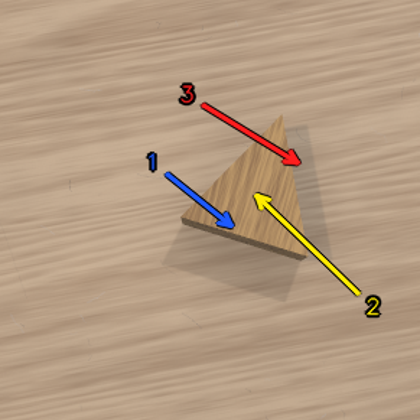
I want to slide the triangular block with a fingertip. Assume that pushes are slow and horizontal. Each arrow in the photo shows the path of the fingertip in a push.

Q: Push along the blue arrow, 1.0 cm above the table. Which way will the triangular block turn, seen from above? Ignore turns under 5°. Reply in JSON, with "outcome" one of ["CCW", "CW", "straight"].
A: {"outcome": "CCW"}
